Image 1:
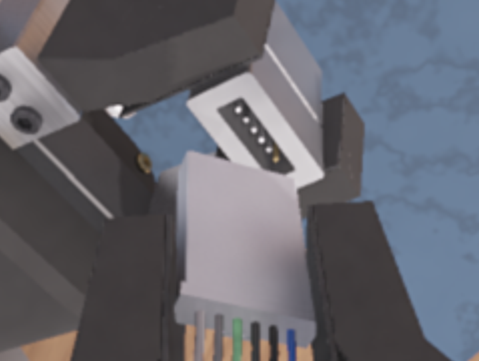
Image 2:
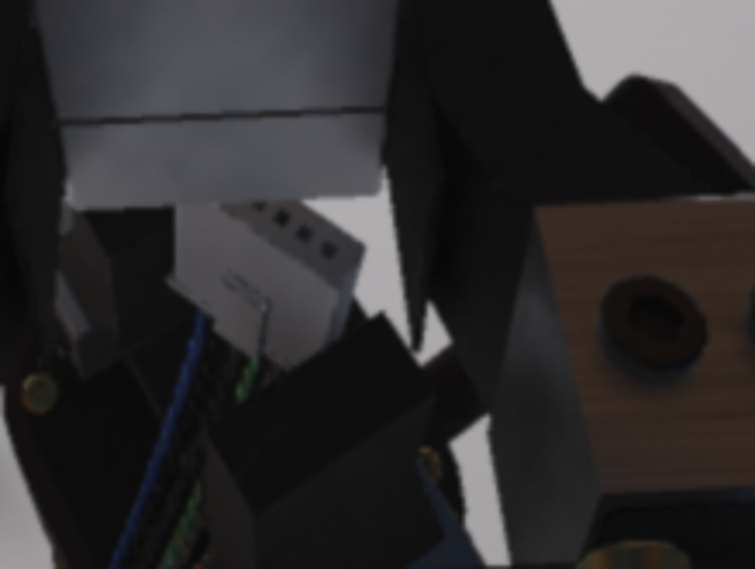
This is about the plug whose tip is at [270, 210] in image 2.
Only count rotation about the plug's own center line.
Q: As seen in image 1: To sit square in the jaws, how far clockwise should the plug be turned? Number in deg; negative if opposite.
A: -23
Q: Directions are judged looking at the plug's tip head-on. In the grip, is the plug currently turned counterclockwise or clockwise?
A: Counterclockwise
